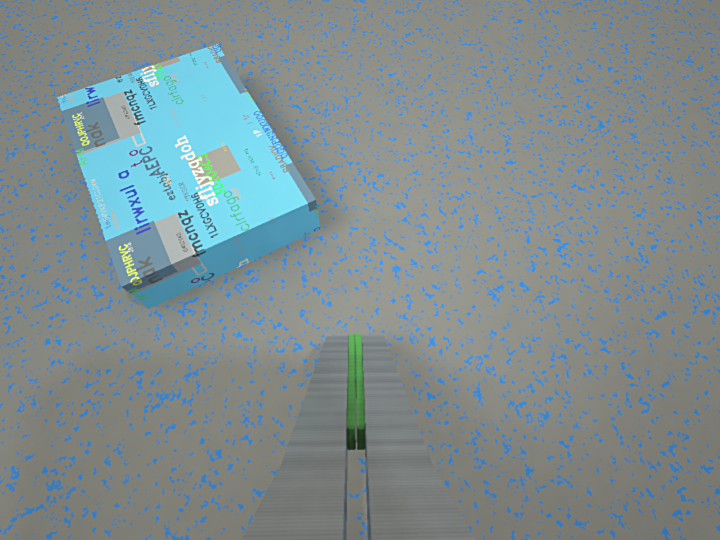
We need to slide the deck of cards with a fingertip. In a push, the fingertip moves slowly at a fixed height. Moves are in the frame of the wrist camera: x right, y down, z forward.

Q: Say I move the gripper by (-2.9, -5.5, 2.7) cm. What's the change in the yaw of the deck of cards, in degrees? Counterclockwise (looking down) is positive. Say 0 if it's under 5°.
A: 14

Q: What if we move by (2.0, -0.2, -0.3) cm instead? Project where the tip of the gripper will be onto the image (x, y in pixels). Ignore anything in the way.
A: (427, 337)
